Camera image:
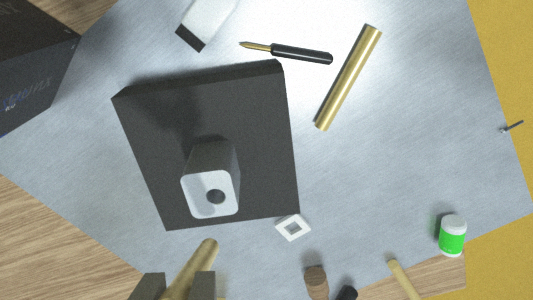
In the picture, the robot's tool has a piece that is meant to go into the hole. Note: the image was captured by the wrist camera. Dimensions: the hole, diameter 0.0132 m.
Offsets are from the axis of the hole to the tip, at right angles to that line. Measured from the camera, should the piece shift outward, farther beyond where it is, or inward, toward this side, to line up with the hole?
Inward
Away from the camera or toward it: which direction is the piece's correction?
Toward the camera.
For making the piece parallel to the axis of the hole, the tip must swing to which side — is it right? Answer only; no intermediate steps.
No
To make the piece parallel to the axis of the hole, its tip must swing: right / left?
Left
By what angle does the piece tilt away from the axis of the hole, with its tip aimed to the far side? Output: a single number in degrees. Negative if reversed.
32
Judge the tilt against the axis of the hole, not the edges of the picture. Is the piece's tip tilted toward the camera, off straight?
No.
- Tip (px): (209, 247)
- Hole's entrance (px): (215, 197)
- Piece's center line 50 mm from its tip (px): (191, 277)
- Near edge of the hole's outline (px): (216, 189)
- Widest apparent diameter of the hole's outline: 19 px
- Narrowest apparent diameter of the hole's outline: 15 px
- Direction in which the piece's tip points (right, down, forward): [-0.02, 0.05, 1.00]
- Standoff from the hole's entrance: 31 mm
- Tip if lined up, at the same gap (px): (209, 229)
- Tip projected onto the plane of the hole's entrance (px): (215, 214)
